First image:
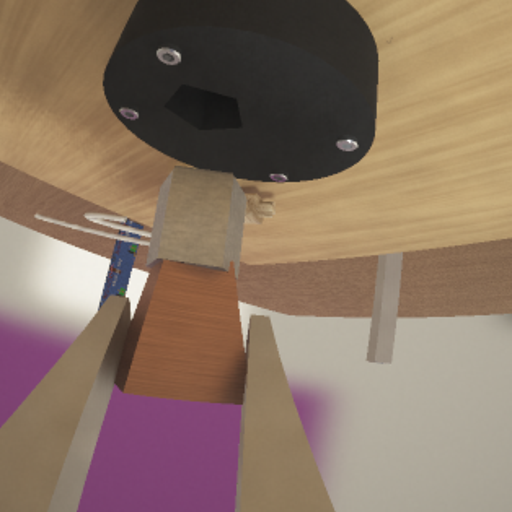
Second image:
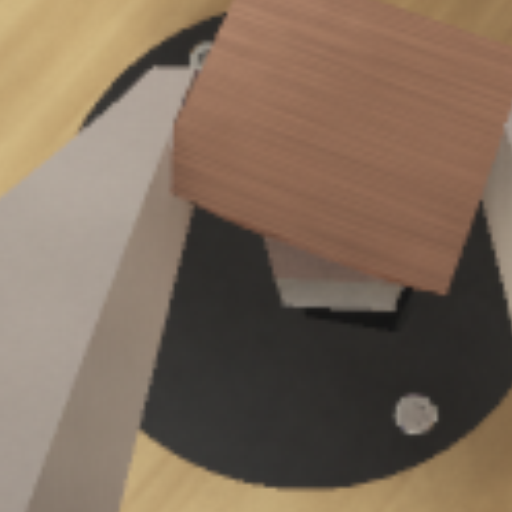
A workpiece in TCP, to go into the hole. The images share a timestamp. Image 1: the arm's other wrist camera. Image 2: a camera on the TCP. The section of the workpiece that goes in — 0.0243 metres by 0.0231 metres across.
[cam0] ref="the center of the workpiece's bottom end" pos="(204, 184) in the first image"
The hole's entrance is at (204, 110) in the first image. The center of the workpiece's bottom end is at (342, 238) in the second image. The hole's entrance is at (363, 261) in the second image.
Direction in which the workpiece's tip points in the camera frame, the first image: [0.09, -0.91, 0.41]
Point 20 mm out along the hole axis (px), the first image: (187, 170)
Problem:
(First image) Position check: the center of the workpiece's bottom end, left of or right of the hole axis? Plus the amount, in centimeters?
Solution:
Right, 0.52 cm
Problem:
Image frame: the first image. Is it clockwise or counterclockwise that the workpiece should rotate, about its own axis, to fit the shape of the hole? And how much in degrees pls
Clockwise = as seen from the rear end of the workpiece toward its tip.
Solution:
Clockwise, 6.4°
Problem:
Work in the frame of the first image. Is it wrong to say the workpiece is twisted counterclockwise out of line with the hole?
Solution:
No
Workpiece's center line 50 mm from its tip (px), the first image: (177, 373)
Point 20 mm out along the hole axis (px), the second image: (377, 236)
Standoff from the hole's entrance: 2.33 cm
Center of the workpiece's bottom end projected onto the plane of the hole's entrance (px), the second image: (329, 267)
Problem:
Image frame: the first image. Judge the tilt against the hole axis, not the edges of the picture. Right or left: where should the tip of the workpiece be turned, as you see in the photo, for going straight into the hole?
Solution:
right
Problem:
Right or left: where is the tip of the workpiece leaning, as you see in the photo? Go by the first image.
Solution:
left
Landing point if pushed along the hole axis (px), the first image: (222, 111)
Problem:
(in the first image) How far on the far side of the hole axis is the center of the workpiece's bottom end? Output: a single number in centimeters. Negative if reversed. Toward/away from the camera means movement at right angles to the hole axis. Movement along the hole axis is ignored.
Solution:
-0.20
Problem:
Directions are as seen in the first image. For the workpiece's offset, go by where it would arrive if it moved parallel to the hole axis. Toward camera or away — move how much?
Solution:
2.0 mm away from the camera.
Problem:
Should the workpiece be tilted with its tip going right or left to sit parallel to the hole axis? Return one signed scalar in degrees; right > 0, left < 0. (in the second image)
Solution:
-4.8
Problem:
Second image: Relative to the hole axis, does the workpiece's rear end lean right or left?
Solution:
Left
